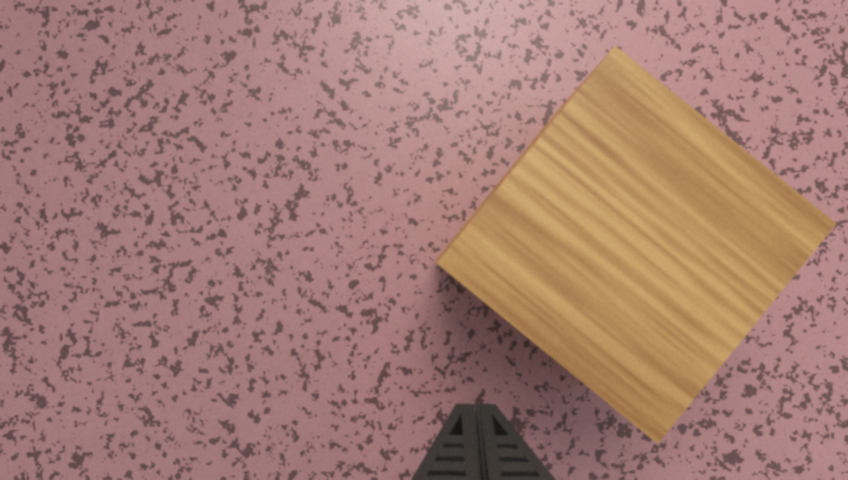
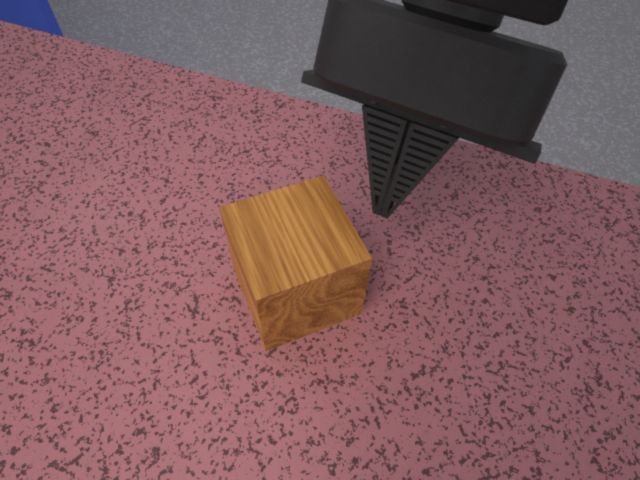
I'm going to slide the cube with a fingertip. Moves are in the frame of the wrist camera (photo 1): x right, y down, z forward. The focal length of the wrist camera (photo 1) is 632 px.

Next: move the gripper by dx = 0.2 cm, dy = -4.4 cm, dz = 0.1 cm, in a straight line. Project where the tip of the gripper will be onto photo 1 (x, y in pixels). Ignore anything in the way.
[483, 227]

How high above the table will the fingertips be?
5.1 cm

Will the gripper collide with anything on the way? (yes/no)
yes
